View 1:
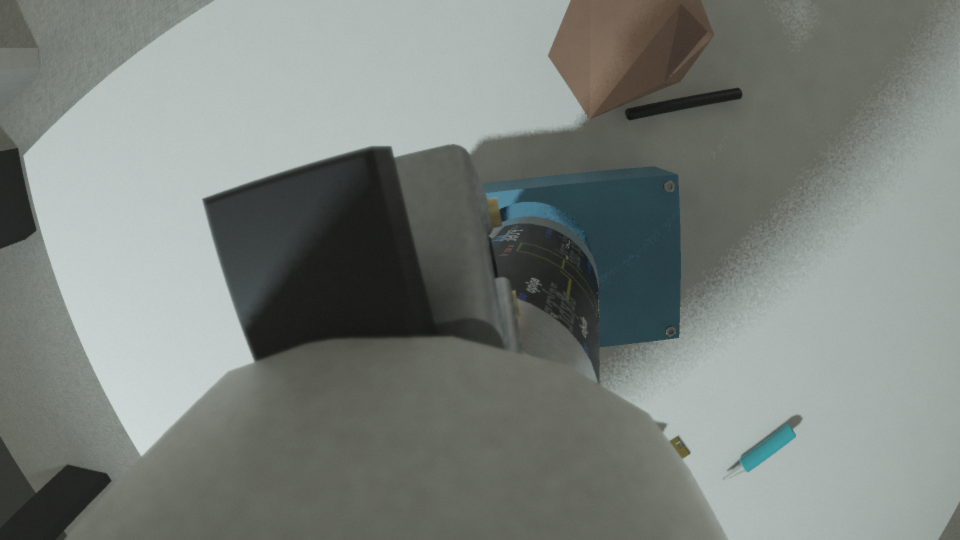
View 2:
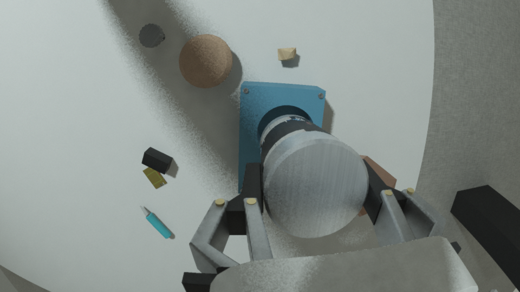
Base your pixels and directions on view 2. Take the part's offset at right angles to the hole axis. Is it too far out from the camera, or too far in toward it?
Too far out from the camera, 2 mm.
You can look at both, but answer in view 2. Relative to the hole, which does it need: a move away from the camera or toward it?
toward
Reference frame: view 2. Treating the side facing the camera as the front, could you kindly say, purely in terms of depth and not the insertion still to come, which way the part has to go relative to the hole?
Toward the front
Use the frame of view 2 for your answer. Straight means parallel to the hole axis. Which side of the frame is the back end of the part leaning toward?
Right
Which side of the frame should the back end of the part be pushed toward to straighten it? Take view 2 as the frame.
Left
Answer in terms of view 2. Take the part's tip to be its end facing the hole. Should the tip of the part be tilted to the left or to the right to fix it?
The tip should be tilted to the right.
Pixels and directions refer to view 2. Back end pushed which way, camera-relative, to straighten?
Away from the camera.
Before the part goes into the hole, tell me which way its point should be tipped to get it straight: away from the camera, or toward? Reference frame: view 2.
Toward
